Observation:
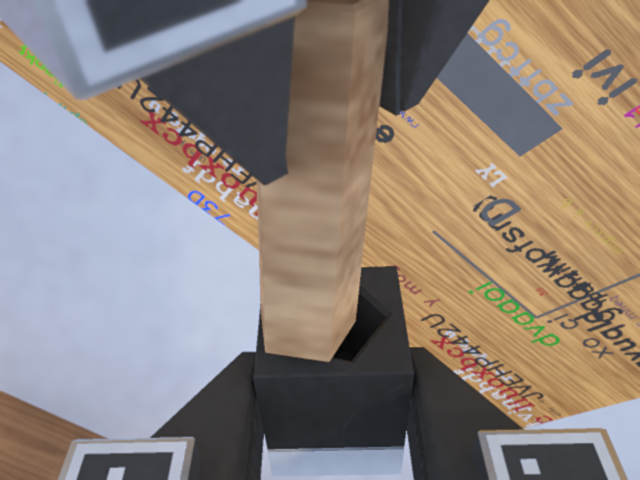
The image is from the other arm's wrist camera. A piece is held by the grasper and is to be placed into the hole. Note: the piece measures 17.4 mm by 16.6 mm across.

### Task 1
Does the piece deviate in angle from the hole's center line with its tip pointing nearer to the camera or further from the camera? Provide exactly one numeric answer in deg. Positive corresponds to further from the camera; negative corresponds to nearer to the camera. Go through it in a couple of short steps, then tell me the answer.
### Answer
Tip at [304, 328]
50 mm back along its center line: [314, 43]
If it were straight, that would be at [282, 56]
The difference has a component of 14.4 px further from the camera
At about 3.36 px/mm, that's 14.4 / 3.36 = 4.3 mm
Its rear end leans asin(4.3 / 50) = 5° that way, so its tip points nearer to the camera
=> -5
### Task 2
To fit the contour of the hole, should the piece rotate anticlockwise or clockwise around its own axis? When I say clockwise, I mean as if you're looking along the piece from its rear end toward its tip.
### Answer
clockwise
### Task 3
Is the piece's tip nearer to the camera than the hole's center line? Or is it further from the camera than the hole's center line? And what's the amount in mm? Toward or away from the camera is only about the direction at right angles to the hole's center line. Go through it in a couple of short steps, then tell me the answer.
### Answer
Tip at [304, 328], hole at [331, 315]
Gap along the axis ≈ 1.0 mm
Pushed straight in, it lands at [304, 331]
Its miss has a component of 14.6 px nearer to the camera
Scale that way ≈ 4.28 px/mm
Offset = 14.6 / 4.28 = 3.4 mm
=> nearer, 3.4 mm
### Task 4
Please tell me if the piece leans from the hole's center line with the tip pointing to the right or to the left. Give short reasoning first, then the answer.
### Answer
Tip at [304, 328]
50 mm back along its center line: [314, 43]
If it were straight, that would be at [282, 56]
The difference has a component of 33.1 px to the right
At about 8.25 px/mm, that's 33.1 / 8.25 = 4.0 mm
Its rear end leans asin(4.0 / 50) = 5° that way, so its tip points to the left
=> left
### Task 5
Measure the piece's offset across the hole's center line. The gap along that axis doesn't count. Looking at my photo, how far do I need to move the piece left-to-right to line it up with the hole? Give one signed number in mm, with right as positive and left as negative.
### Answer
+4.9 mm
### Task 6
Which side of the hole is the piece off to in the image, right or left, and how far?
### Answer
Left, 4.9 mm
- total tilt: 7 deg
